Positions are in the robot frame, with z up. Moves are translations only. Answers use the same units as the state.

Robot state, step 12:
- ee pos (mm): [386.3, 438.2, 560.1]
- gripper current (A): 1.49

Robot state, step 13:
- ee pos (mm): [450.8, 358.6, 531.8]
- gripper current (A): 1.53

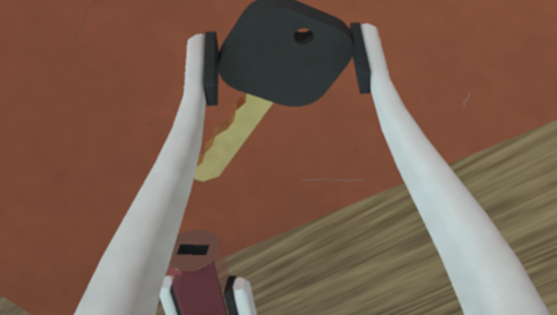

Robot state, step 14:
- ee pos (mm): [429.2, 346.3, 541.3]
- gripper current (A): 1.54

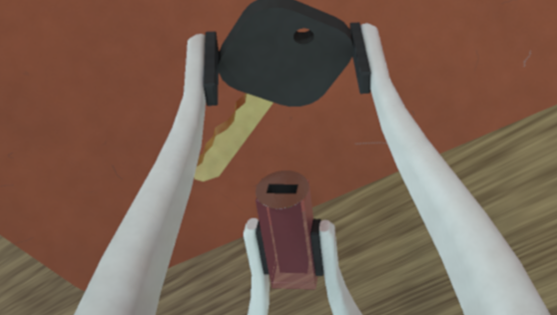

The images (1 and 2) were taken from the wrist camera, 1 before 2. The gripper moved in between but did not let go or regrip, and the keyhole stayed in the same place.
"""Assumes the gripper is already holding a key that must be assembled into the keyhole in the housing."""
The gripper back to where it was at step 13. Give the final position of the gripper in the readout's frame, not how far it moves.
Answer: [450.8, 358.6, 531.8]

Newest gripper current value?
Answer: 1.54 A
